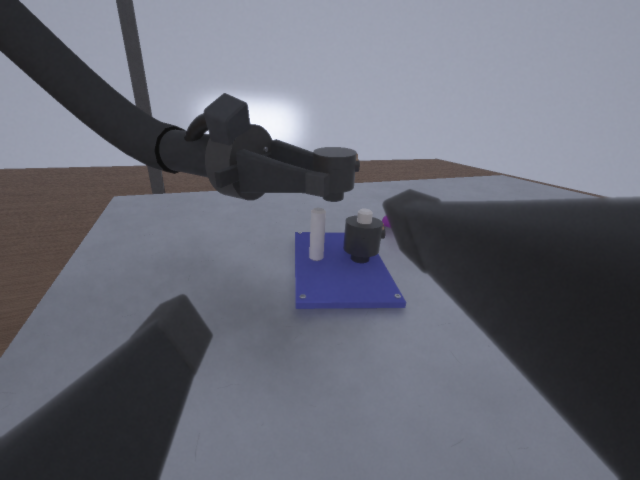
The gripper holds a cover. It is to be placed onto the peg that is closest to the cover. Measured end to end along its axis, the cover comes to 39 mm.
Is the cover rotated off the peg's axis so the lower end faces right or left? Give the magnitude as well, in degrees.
Right, 2 degrees
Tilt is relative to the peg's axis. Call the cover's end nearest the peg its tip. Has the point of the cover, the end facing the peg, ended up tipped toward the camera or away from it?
Away from it
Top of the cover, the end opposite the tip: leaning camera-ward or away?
Camera-ward
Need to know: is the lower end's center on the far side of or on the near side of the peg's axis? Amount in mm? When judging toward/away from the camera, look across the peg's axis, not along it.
Can't tell exactly from this view: somewhere between 14.0 mm to the near side and 2.0 mm to the near side. I'd look again from closer, or from another side.
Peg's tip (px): [318, 209]
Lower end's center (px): [333, 198]
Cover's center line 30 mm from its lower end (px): [334, 162]
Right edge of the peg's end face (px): [323, 209]
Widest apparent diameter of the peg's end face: 11 px
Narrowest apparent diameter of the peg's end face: 3 px
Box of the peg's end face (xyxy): [313, 207, 323, 210]
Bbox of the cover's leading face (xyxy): [322, 194, 343, 202]
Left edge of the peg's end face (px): [313, 208]
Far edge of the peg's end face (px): [318, 207]
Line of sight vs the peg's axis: 72 degrees
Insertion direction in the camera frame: [-0.04, 0.91, 0.41]
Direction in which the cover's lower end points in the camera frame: [-0.01, 0.86, 0.50]
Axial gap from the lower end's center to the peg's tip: 12.7 mm
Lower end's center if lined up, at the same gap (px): [319, 195]
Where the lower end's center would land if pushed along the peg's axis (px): [332, 212]
